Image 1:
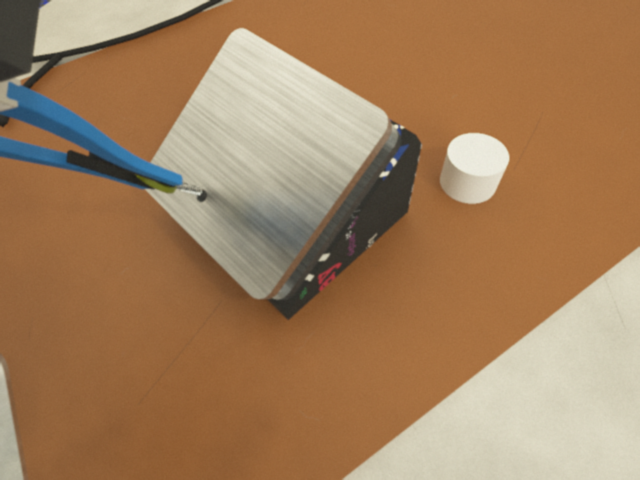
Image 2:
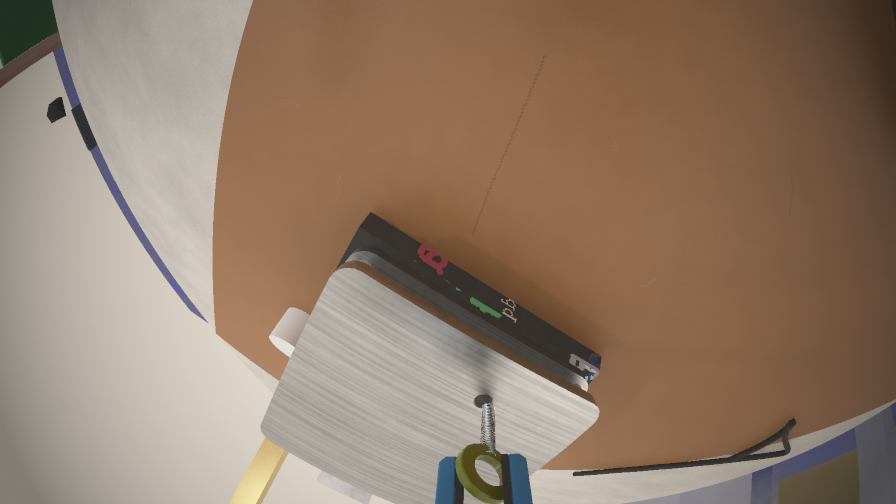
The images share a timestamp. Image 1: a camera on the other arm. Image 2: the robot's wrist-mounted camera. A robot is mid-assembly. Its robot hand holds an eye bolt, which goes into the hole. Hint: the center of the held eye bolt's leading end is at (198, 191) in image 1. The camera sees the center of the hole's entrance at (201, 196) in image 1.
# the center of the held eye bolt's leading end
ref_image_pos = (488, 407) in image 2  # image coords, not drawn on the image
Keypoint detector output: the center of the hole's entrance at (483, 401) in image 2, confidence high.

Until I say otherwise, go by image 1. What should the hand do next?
Tilt the eye bolt's tail end 3° up in the image and 3° away from the camera, pivoting on its tip. Shift the eye bolt 1.4 mm down in the image and 1.9 mm towards the camera. Then slide it straight in.
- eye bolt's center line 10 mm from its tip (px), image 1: (182, 186)
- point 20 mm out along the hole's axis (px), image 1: (167, 184)
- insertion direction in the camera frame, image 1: [0.42, 0.14, 0.90]
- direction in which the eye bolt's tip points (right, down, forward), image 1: [0.39, 0.08, 0.92]
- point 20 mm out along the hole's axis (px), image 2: (485, 453)
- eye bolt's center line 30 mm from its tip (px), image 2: (487, 488)
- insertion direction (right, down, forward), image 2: [0.05, -0.30, 0.95]
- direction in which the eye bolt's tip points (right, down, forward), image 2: [0.10, -0.25, 0.96]
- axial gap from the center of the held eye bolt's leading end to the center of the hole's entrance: 0.7 mm
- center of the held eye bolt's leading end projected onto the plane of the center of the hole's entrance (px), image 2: (488, 406)
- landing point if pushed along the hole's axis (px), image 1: (199, 191)
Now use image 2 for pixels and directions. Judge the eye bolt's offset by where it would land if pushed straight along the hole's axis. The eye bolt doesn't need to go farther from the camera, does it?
No, it doesn't.
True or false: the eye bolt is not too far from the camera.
False
